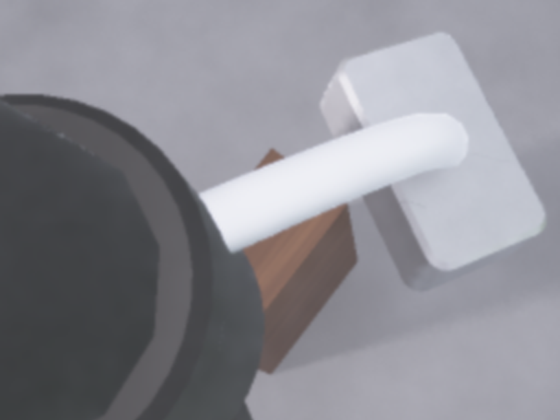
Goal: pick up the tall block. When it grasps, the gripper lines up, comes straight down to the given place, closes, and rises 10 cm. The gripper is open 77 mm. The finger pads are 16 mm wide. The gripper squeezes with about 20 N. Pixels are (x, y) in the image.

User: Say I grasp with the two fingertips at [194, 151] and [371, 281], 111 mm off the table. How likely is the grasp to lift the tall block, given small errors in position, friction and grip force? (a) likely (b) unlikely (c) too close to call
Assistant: a
